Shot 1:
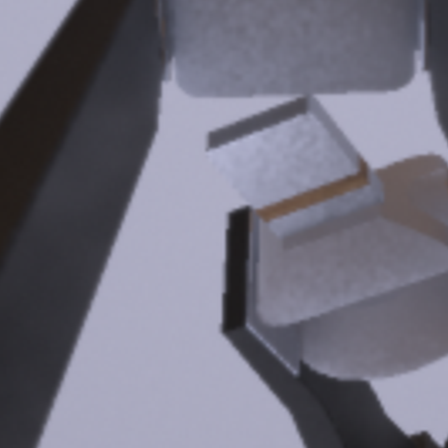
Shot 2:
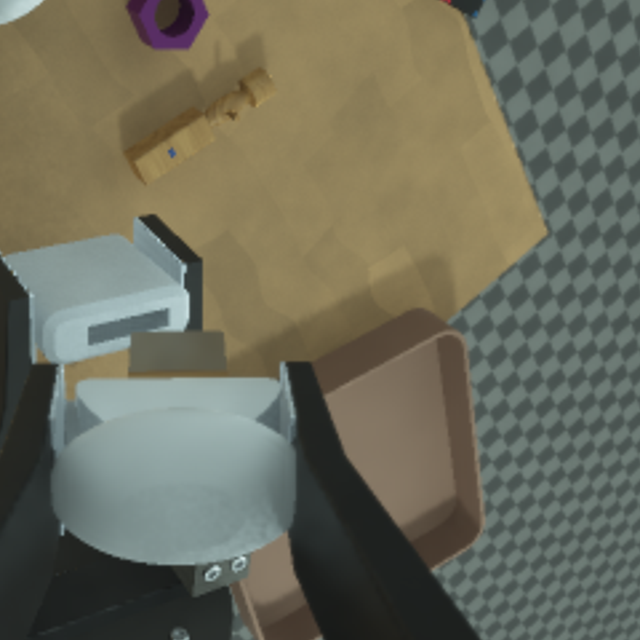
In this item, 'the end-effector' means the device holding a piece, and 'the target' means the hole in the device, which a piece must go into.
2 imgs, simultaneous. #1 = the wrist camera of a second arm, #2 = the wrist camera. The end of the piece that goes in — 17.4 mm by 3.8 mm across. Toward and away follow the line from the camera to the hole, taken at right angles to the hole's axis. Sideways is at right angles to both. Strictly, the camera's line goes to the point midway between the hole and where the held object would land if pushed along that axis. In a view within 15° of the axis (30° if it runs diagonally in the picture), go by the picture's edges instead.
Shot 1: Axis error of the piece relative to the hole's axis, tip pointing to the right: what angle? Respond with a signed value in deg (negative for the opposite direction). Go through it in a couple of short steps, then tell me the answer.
Tip at [257, 122]
50 mm back along its center line: [410, 306]
If it were straight, that would be at [270, 329]
The difference has a component of 140.4 px to the right
At about 6.1 px/mm, that's 140.4 / 6.1 = 23.0 mm
Its back end leans asin(23.0 / 50) = 27° that way, so its tip points to the left
=> -27

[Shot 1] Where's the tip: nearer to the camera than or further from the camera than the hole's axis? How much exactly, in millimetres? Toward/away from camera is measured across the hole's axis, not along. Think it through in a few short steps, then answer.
Shot 1: tip at [257, 122], hole at [284, 71]
Shot 2: tip at [177, 339], hole at [129, 326]
Let g be the gap along the axis, d the offset away from shot 1's camera, and s the offset to the right in shot 1
s ≈ -4.0 mm
In shot 1 it looks 6.9 mm out along the axis: 0.7 g - 0.72 d - 0.01 s = 6.9
In shot 2 it looks -4.6 mm across the axis (down is positive): -0.64 d + 0.77 s = -4.6
Solving: g = 12.2 mm, d = 2.4 mm
=> 2.4 mm further

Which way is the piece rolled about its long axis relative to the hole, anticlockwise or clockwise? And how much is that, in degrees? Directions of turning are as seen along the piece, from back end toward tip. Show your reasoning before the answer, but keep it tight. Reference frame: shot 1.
Across its tip, its midline runs from [206, 142] to [308, 102]
Matched to the hole, that would run from [206, 143] to [308, 102]
So it's rolled about 1° anticlockwise
=> 1° anticlockwise

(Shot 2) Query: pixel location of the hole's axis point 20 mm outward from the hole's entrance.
[177, 373]

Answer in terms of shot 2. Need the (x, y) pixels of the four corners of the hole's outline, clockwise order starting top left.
[87, 326], [169, 307], [169, 326], [88, 345]

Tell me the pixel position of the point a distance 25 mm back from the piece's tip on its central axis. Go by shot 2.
[178, 414]

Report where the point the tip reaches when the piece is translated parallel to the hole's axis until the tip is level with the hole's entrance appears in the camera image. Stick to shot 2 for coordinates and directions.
[148, 312]

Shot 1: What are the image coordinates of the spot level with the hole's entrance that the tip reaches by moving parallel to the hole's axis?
[253, 61]

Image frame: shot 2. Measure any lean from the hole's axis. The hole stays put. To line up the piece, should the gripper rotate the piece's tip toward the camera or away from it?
Rotate the tip 17° toward the camera.

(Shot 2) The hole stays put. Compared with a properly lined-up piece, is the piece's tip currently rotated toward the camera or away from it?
The tip is rotated 17° away from the camera.
